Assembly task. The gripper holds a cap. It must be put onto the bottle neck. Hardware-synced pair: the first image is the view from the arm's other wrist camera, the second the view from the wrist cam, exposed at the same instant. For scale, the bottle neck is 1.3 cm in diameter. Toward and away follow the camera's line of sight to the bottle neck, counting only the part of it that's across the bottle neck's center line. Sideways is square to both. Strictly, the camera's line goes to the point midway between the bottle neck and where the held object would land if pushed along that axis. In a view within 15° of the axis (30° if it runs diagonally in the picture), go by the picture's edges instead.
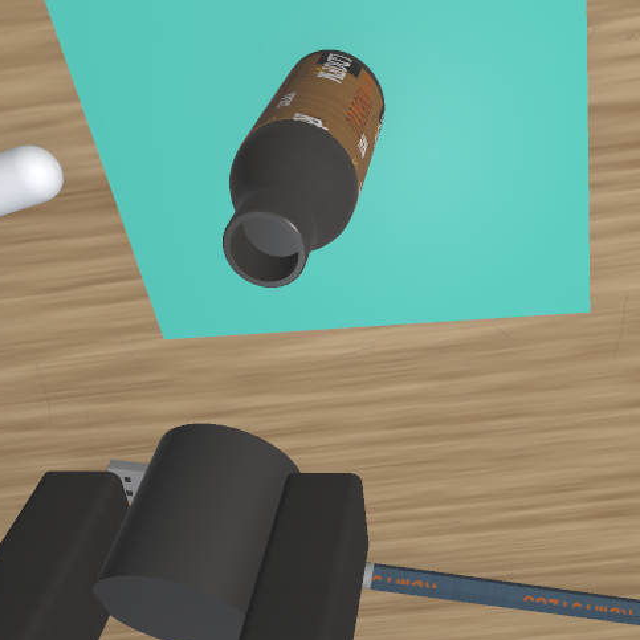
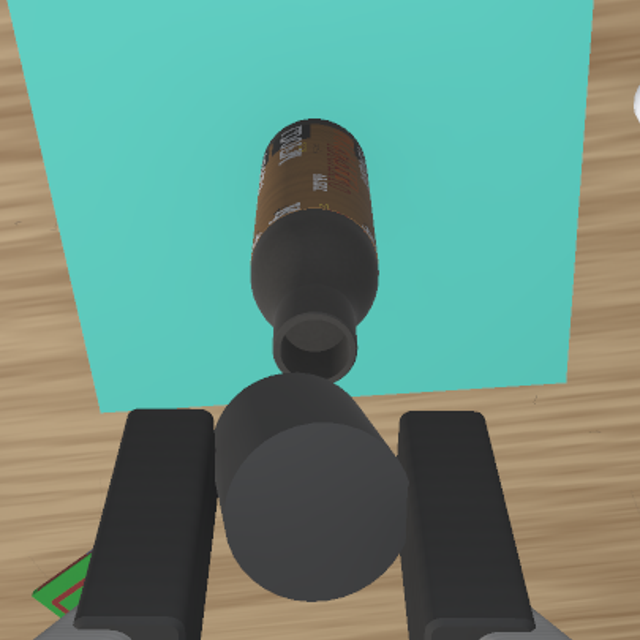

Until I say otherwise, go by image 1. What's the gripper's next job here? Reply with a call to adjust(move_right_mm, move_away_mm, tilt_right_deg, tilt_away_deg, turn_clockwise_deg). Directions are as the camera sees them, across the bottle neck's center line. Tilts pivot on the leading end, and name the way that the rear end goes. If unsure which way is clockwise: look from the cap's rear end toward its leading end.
adjust(-7.4, -7.8, 0, -19, 0)
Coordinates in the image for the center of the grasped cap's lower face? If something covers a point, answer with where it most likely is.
(232, 467)
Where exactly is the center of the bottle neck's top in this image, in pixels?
(264, 250)
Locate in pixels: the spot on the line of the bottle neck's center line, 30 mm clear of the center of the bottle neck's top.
(217, 348)
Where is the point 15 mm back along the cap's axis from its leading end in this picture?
(192, 570)
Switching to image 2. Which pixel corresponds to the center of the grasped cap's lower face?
(291, 450)
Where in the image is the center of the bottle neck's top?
(315, 350)
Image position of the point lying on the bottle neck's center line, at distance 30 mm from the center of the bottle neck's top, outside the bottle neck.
(315, 464)
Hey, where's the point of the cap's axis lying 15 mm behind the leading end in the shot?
(310, 494)
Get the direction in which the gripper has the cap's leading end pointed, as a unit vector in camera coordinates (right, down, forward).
[-0.16, -0.31, 0.94]
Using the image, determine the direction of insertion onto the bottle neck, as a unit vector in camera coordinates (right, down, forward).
[-0.01, -0.58, 0.82]
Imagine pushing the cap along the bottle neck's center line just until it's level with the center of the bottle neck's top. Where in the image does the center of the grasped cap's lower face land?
(295, 289)
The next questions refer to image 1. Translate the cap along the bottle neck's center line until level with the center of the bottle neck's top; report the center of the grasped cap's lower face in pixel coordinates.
(292, 309)
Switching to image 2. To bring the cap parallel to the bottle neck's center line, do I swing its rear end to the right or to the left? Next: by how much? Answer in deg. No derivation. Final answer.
8° left
